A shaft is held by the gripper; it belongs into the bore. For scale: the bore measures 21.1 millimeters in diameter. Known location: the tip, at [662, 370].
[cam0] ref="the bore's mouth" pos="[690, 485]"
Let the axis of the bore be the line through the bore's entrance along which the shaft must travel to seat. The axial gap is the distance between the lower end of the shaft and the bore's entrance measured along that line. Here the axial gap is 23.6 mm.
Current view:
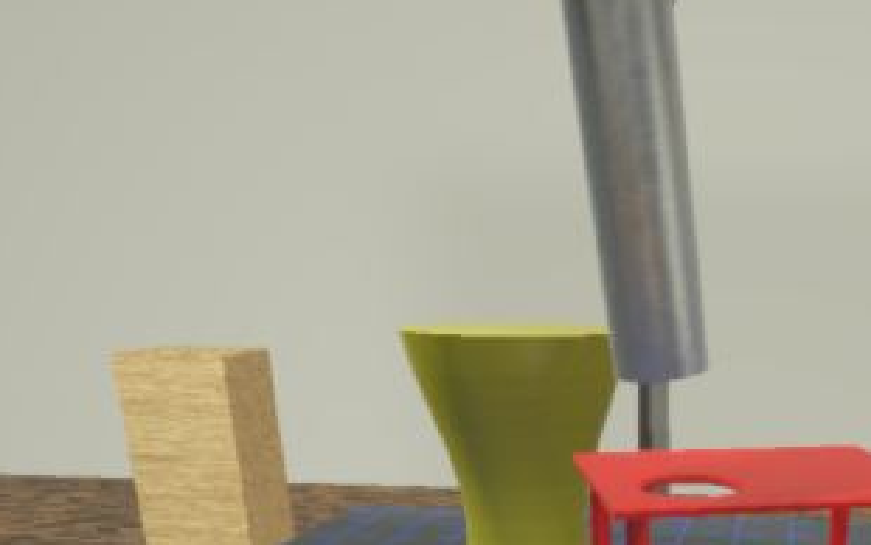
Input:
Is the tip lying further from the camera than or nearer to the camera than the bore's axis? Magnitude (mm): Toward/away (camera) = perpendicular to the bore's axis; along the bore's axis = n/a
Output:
Hard to tell from this view: somewhere between 0.0 mm and 12.0 mm further. I'd look again from closer, or from another side.
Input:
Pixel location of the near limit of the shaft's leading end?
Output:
[662, 382]
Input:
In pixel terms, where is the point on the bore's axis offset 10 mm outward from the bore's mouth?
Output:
[690, 438]
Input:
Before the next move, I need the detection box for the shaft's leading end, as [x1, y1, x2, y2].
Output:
[614, 358, 709, 383]
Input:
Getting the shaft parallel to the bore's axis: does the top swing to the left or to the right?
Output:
Right
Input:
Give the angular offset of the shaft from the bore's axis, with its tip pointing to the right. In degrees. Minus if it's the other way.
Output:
6
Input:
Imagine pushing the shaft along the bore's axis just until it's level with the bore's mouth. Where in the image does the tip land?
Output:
[663, 482]
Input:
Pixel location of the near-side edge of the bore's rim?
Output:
[690, 495]
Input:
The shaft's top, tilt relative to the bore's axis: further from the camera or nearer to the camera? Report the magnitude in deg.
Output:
8° nearer
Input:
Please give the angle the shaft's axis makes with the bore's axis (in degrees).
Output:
10
